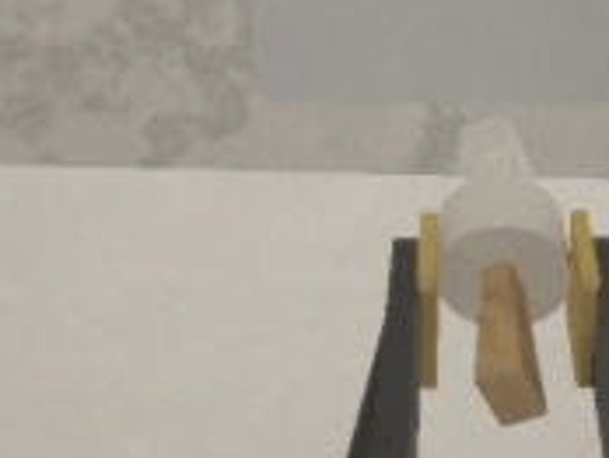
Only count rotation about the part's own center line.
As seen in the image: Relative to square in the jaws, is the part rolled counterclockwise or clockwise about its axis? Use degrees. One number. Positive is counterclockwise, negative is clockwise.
23
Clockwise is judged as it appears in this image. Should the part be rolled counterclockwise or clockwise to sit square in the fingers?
Clockwise
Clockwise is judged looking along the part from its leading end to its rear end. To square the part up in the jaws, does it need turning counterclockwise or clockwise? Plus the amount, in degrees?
Counterclockwise, 23 degrees
